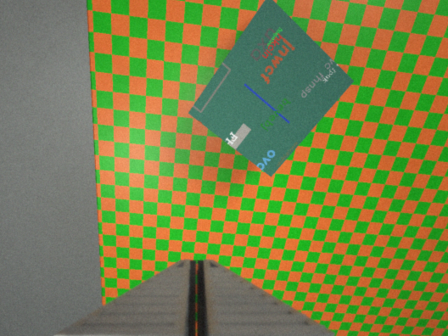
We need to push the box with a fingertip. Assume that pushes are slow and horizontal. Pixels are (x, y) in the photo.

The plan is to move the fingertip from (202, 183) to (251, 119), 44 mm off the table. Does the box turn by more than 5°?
No
